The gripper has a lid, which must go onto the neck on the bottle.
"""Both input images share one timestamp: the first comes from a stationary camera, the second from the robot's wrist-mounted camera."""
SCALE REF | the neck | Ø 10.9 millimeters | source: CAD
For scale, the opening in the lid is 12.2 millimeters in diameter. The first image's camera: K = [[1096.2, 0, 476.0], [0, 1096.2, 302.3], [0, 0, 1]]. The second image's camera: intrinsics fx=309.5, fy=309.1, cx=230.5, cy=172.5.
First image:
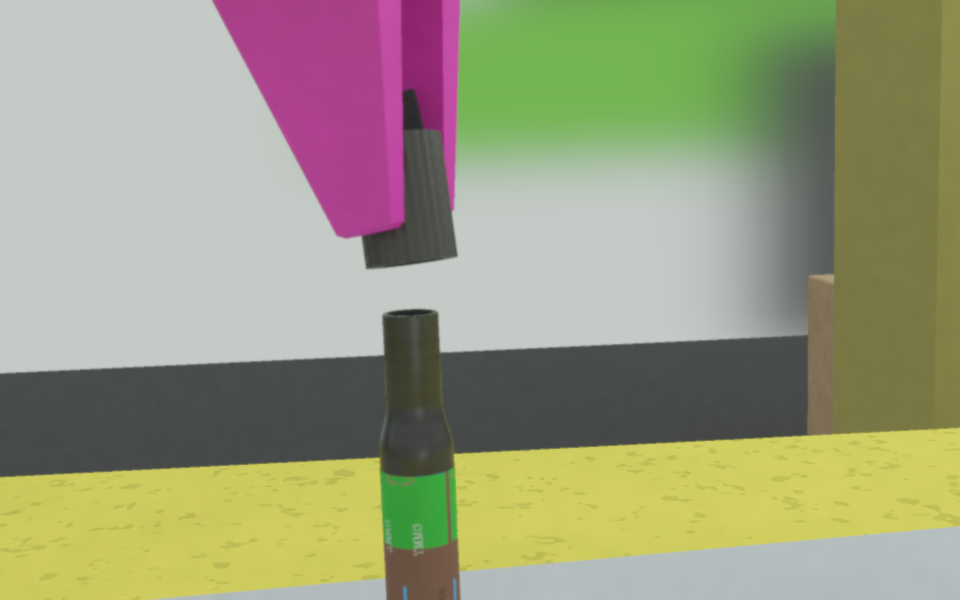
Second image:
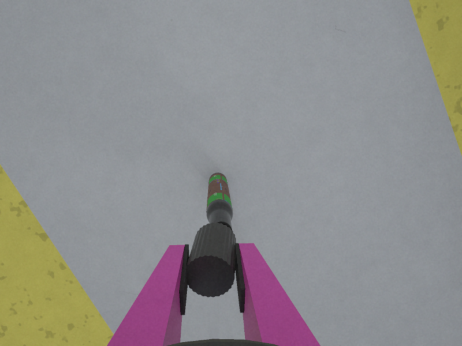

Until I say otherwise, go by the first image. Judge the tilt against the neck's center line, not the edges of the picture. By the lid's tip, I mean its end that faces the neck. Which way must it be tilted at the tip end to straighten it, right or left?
left
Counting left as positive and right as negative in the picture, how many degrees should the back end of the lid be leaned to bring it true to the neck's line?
-5°
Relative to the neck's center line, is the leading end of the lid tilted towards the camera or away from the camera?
Towards
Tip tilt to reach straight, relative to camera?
8° away from the camera.
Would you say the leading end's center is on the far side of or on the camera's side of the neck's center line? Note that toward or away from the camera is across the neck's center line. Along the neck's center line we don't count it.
Far side
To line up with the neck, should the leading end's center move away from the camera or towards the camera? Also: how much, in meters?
Towards, 0.0023 m
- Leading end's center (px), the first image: (412, 263)
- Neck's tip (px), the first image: (410, 312)
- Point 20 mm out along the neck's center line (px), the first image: (405, 207)
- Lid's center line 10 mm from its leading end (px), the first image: (404, 211)
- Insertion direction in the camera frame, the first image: [0.04, 0.99, 0.14]
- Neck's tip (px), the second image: (220, 232)
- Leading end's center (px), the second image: (215, 241)
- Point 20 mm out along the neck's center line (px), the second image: (221, 251)
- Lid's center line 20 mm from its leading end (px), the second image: (210, 269)
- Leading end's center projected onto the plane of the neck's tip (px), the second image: (215, 232)
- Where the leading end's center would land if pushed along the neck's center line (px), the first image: (414, 310)
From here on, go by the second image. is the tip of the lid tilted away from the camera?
no
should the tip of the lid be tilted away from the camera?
yes
